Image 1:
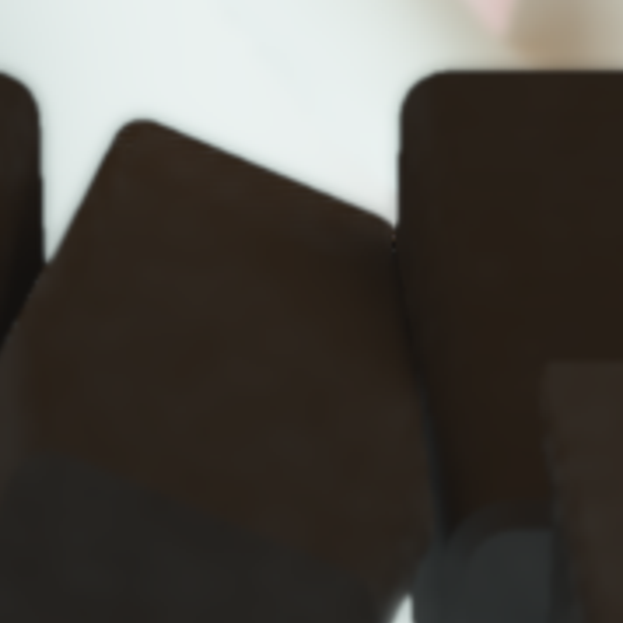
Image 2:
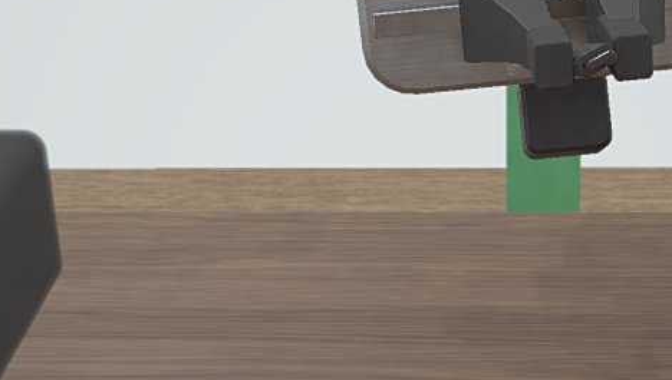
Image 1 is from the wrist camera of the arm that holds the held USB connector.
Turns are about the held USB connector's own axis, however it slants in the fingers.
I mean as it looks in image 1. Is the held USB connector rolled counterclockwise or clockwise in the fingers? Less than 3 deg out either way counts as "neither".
clockwise
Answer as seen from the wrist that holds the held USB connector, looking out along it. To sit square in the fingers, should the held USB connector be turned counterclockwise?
yes
